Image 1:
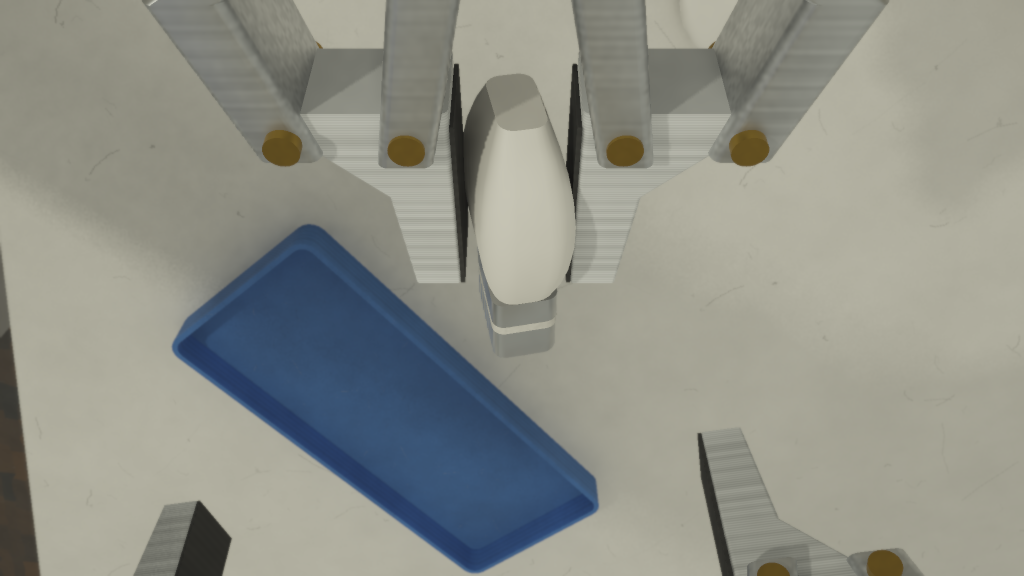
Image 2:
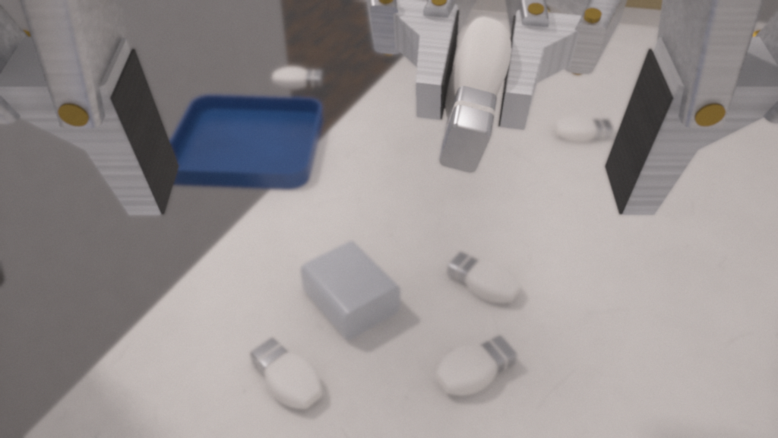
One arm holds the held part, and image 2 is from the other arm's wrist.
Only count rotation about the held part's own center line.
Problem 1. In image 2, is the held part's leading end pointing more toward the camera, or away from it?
Toward
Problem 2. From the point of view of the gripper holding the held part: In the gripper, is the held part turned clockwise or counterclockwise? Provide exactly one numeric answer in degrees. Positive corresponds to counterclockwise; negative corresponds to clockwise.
11
